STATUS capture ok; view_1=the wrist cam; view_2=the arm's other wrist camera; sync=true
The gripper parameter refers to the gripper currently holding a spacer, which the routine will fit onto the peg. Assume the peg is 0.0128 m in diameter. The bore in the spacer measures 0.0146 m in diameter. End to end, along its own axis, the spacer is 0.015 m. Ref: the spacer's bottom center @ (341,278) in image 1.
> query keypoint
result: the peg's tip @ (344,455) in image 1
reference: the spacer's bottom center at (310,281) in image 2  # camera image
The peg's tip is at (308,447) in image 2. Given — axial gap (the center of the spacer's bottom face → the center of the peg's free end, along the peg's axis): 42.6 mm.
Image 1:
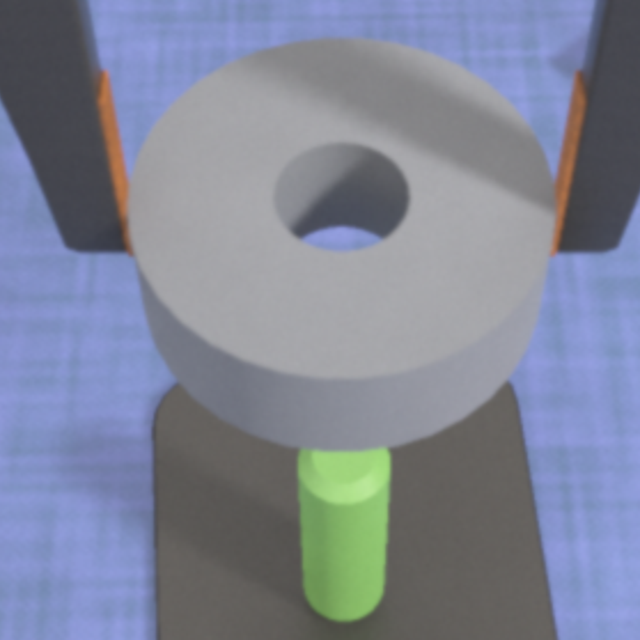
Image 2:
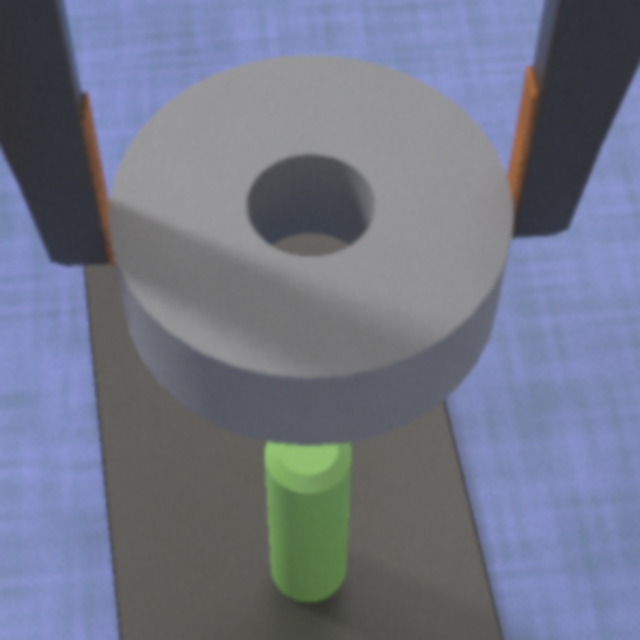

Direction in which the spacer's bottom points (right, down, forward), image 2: [0.00, 0.54, 0.84]
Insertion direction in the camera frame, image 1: [0.00, 0.54, 0.84]
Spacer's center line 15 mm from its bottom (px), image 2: (310,206)
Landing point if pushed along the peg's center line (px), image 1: (341,456)
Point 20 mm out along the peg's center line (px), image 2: (308,377)
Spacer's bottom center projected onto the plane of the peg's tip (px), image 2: (310,447)
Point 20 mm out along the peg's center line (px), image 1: (344,380)
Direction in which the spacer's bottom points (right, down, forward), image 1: [0.00, 0.54, 0.84]
